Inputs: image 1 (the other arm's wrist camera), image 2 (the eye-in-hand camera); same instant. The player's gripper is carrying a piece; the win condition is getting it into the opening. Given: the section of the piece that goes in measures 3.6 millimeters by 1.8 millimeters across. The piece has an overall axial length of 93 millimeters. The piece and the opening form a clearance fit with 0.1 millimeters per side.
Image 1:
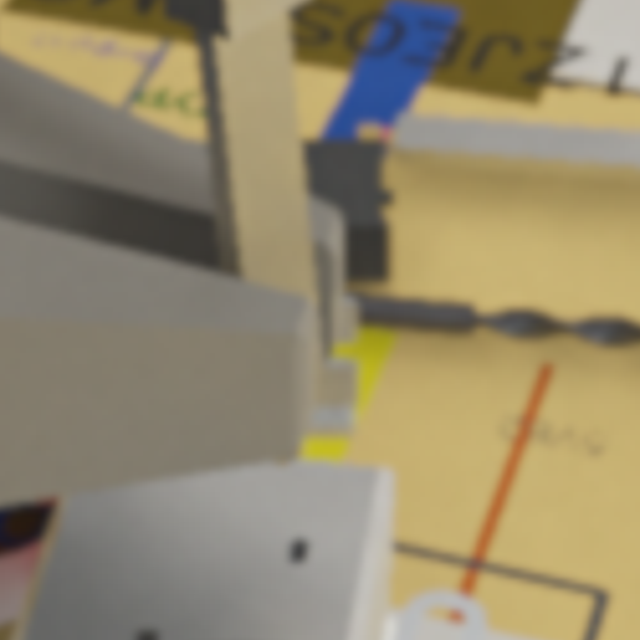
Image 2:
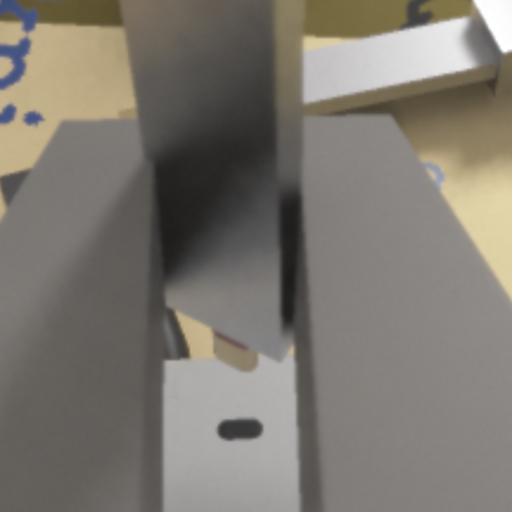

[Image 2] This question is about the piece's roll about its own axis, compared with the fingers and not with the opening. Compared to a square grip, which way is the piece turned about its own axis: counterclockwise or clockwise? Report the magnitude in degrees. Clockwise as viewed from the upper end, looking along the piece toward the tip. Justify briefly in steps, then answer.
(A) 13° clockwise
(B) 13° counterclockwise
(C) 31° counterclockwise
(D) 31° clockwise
Across its tip, its midline runs from (215, 347) to (256, 367)
Square in the fingers, that would run from (212, 358) to (260, 356)
So it's rolled about 31° clockwise
=> D
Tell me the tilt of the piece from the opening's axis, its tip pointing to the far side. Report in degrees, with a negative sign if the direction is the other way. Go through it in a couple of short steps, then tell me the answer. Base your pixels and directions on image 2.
Tip at (236, 357)
30 mm back along its center line: (217, 107)
If it were straight, that would be at (234, 63)
The difference has a component of 41.9 px to the near side
At about 12.7 px/mm, that's 41.9 / 12.7 = 3.3 mm
Its upper end leans asin(3.3 / 30) = 6° that way, so its tip points to the far side
=> 6
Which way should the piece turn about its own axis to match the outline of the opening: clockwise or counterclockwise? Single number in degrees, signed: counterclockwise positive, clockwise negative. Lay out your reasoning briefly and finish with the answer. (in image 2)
Across its tip, its midline runs from (215, 347) to (256, 367)
Matched to the opening, that would run from (212, 359) to (260, 355)
So it's rolled about 35° clockwise
=> 35
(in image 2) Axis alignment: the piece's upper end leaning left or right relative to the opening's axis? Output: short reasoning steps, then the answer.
Tip at (236, 357)
30 mm back along its center line: (217, 107)
If it were straight, that would be at (234, 63)
The difference has a component of 16.6 px left
At about 17.62 px/mm, that's 16.6 / 17.62 = 0.9 mm
Its upper end leans asin(0.9 / 30) = 2° that way, so its tip points right
=> Left
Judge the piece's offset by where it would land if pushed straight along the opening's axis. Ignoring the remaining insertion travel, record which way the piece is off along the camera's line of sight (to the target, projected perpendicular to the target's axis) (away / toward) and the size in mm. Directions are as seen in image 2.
Toward, 1.1 mm
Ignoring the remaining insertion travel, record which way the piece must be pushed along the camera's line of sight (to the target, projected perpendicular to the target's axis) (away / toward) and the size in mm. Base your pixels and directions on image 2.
Away, 1.1 mm
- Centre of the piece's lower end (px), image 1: (288, 455)
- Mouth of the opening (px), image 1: (297, 551)
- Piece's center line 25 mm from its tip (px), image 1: (265, 244)
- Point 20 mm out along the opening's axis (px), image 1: (300, 396)
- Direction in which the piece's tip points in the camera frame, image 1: [0.10, 0.90, 0.43]
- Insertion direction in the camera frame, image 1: [0.00, 0.87, 0.49]
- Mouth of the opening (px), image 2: (240, 429)
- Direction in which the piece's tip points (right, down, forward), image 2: [0.05, 0.48, 0.87]
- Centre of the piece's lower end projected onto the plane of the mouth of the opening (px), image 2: (236, 441)
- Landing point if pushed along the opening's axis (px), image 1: (287, 547)
